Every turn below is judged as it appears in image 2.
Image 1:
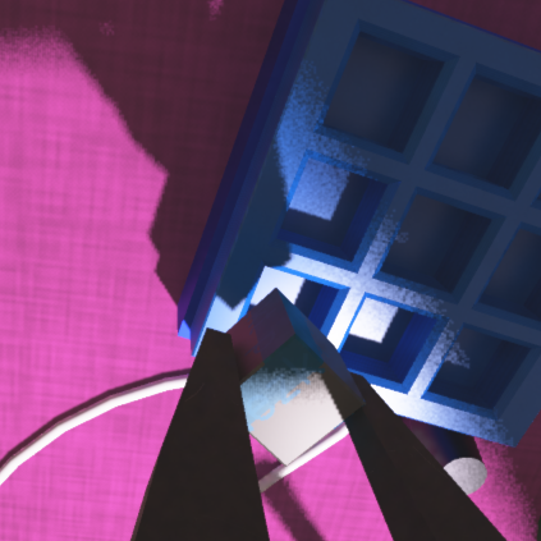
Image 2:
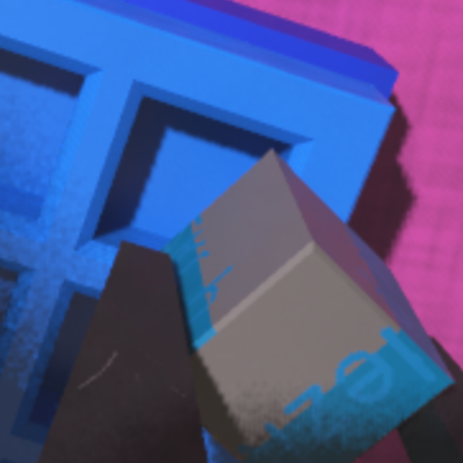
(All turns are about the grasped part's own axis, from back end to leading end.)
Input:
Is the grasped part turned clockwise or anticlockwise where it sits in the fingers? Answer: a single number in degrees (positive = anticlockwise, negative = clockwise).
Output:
-27
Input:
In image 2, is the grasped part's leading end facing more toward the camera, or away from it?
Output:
away
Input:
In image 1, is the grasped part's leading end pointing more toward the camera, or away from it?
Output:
away
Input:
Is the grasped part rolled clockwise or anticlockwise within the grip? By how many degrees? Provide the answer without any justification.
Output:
clockwise, 27°
